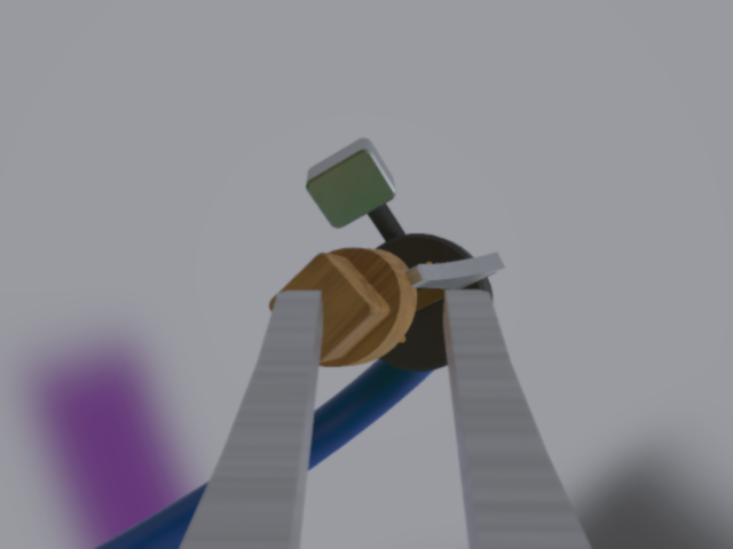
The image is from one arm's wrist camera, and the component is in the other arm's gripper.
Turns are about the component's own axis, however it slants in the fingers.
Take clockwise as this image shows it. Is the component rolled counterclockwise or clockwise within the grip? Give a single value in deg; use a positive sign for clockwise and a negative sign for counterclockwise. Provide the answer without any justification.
-17
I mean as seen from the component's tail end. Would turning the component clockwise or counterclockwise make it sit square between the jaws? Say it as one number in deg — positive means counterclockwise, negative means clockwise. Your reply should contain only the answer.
17
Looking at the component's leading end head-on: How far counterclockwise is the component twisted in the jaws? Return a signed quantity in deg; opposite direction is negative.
17
